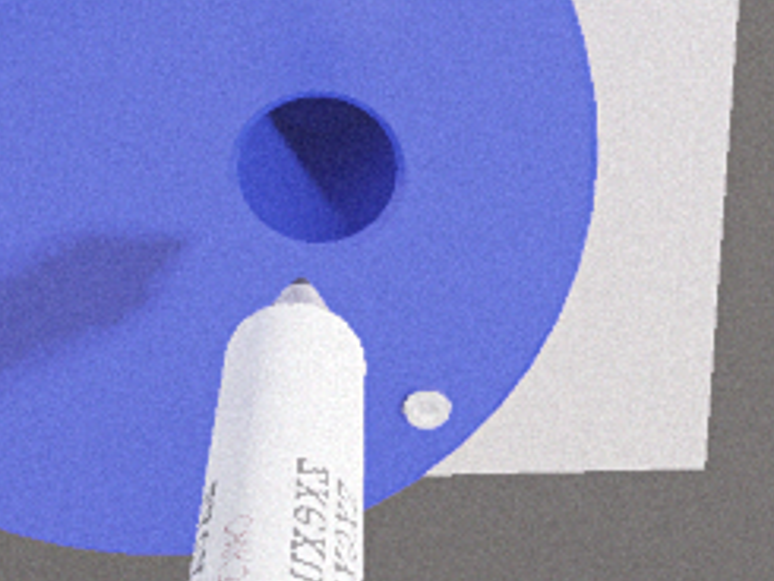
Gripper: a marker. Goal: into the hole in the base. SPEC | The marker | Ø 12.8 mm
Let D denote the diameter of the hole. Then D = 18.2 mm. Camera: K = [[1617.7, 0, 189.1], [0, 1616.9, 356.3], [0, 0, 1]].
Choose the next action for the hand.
It's lined up and straight, so slide it straight in.
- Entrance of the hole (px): [316, 174]
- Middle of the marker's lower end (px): [301, 281]
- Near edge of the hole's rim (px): [323, 99]
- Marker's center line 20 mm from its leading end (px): [292, 384]
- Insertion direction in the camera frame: [0.10, -0.50, 0.86]
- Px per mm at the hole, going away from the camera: 8.1
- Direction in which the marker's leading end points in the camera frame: [0.10, -0.50, 0.86]
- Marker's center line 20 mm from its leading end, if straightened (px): [292, 383]
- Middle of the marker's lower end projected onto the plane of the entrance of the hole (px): [310, 182]
